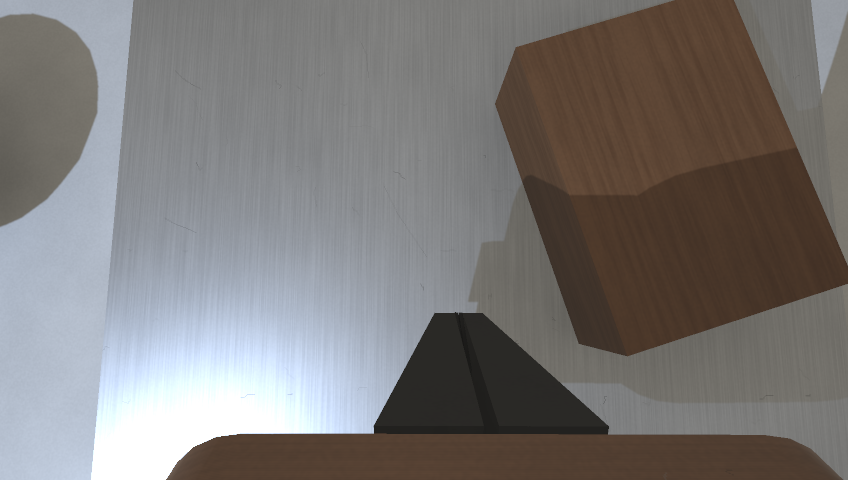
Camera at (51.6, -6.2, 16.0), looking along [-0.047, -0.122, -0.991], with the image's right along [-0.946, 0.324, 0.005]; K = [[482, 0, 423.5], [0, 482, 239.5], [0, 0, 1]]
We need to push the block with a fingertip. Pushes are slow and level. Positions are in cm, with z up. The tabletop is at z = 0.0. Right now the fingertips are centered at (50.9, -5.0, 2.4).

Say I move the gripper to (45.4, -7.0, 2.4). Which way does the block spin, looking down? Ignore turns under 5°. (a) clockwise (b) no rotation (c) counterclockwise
b

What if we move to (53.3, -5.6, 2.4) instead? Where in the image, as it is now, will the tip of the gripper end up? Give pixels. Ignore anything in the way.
(370, 344)
